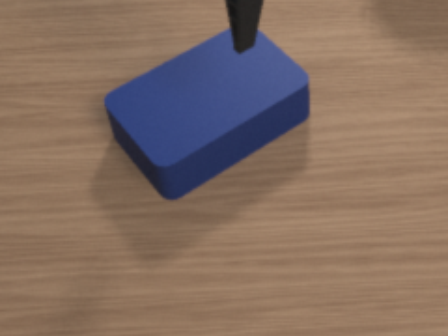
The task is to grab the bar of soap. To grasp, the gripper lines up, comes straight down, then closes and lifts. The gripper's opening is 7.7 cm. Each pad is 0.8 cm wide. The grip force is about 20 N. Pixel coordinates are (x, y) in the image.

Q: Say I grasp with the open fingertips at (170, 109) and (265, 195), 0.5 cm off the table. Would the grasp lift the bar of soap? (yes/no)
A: no
